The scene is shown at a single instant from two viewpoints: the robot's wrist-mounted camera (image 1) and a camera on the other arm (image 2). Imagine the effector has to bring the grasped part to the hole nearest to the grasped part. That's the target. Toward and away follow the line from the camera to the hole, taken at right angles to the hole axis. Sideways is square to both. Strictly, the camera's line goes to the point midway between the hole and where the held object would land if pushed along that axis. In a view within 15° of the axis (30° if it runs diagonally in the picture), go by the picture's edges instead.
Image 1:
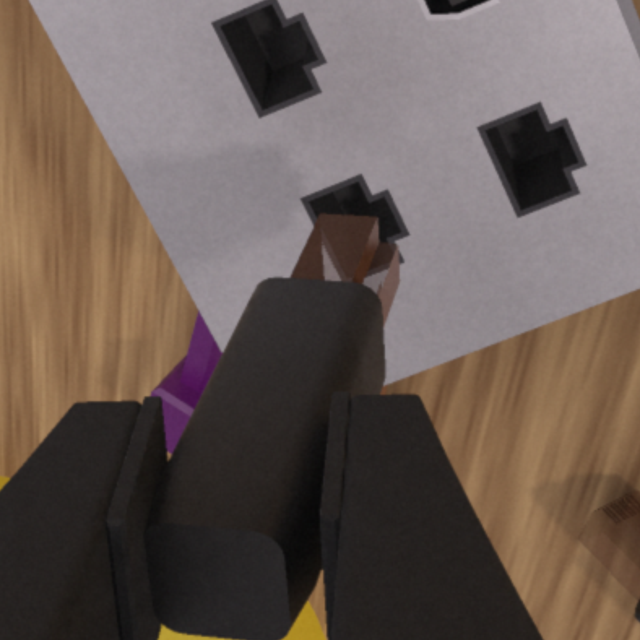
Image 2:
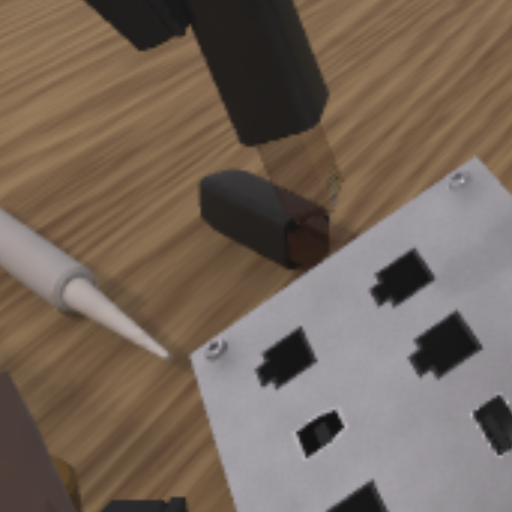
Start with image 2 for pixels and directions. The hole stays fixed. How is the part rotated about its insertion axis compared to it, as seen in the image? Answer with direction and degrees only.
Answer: clockwise 22 degrees

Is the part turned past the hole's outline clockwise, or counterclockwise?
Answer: clockwise

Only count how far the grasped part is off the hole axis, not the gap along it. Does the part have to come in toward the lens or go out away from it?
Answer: out

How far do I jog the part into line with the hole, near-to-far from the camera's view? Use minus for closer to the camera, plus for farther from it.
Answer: +6.7 mm

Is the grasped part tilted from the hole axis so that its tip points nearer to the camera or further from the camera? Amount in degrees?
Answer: 1° nearer

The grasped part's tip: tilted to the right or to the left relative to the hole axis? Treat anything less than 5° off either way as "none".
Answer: Left

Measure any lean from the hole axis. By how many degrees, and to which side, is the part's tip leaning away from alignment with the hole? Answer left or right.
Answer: 12 degrees, left
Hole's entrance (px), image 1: [352, 230]
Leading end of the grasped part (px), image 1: [351, 258]
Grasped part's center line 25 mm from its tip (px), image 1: [297, 389]
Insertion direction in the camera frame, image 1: [0.00, -0.37, 0.93]
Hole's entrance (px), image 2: [404, 276]
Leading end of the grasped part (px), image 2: [319, 201]
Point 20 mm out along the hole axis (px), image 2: [344, 191]
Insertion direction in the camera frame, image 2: [0.45, 0.72, 0.54]
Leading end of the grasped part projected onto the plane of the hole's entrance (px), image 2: [395, 307]
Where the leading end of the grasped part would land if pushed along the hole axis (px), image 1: [359, 174]

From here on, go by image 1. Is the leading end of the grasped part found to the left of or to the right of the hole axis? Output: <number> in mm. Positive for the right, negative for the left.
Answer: 0.2
